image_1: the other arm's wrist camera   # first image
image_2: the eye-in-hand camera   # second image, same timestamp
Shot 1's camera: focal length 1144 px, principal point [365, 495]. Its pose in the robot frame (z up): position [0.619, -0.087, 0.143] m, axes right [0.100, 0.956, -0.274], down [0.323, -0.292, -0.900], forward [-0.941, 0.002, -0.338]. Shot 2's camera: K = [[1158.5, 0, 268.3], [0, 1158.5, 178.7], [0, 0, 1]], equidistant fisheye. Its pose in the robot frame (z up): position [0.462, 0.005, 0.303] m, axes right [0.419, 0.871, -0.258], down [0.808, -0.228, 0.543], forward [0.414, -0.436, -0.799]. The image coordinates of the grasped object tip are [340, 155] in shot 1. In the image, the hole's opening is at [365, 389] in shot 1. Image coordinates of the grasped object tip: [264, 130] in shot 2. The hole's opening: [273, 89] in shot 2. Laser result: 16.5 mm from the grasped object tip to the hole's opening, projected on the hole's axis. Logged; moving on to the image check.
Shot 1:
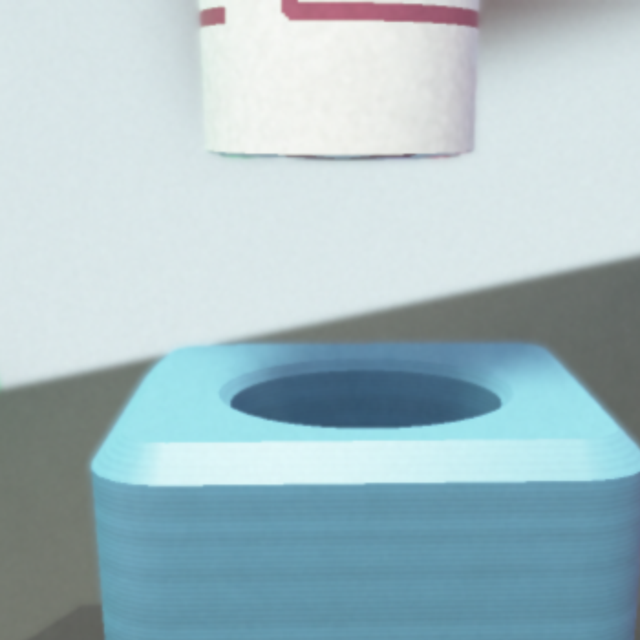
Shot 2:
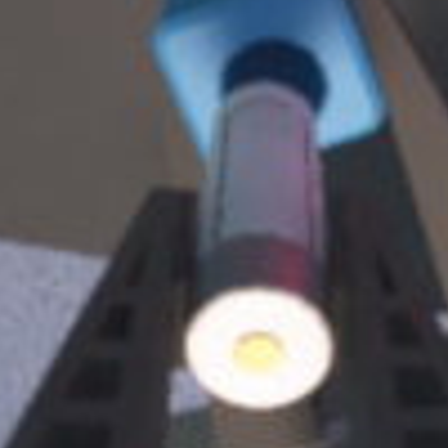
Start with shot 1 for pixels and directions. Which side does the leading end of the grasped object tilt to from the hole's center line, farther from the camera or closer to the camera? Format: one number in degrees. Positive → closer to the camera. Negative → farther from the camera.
0
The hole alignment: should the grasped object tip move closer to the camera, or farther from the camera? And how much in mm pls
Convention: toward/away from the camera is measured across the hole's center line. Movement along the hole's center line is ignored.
farther, 0.3 mm
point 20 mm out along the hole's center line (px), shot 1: [366, 100]
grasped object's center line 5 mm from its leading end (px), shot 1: [339, 77]
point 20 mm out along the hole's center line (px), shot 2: [273, 135]
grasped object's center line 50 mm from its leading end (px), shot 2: [260, 286]
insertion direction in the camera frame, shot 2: [0.01, -0.46, 0.89]
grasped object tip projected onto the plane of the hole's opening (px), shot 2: [265, 93]
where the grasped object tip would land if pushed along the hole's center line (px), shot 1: [341, 390]
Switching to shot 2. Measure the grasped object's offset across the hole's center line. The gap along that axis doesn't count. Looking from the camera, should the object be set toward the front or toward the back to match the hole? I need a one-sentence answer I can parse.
It should be set toward the front.
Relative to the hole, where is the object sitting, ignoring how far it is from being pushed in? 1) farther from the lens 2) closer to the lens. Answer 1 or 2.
1
